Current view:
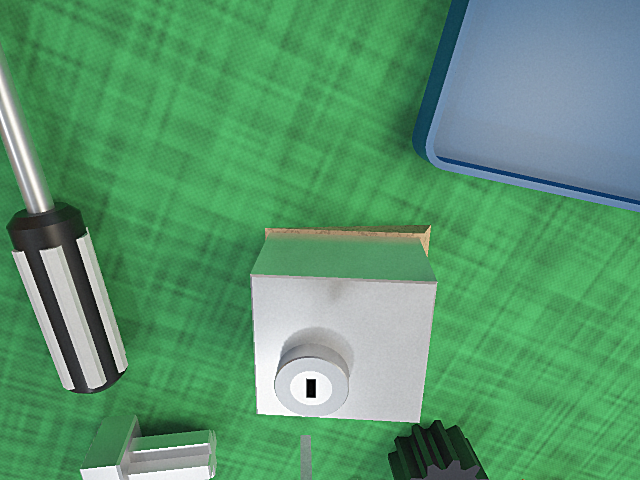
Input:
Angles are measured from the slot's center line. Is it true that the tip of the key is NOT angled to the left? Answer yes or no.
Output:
no
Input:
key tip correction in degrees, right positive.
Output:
5
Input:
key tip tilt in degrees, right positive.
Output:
-5
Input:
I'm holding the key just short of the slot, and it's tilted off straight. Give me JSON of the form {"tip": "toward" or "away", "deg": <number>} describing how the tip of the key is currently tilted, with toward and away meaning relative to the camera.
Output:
{"tip": "away", "deg": 6}
